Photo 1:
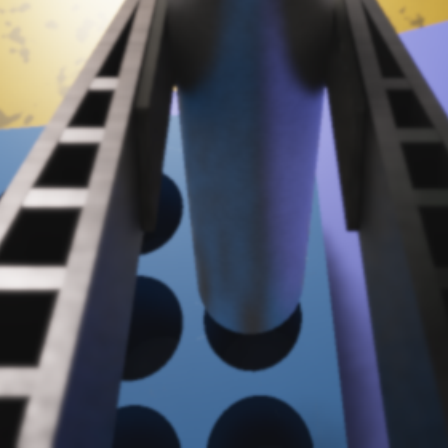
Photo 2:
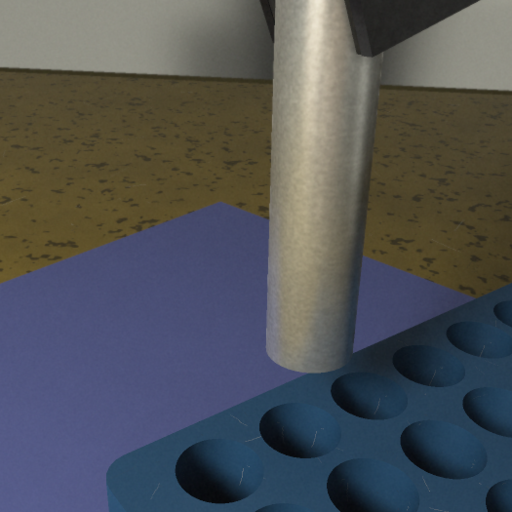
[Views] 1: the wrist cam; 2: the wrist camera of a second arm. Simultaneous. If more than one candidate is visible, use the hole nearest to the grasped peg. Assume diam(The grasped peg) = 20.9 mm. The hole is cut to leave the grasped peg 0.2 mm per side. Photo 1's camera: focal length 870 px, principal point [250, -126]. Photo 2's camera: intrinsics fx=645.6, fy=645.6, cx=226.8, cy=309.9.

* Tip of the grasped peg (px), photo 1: [250, 276]
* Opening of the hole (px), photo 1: [252, 316]
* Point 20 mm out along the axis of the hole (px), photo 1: [246, 280]
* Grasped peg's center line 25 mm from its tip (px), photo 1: [250, 219]
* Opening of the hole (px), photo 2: [300, 429]
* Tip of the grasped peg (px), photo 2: [309, 349]
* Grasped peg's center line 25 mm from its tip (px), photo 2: [315, 253]
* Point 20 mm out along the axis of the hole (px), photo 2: [307, 366]
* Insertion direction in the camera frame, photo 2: [-0.03, 0.85, 0.52]
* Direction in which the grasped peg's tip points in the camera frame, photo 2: [0.00, 0.88, 0.47]
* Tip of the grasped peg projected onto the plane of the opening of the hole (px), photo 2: [300, 425]
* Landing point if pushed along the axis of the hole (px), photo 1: [257, 320]
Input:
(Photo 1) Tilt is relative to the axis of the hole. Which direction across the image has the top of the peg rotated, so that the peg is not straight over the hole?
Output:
Right
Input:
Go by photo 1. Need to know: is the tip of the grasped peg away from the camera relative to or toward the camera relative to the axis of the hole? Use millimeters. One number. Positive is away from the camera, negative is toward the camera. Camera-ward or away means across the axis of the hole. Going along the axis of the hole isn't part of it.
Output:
-1.0
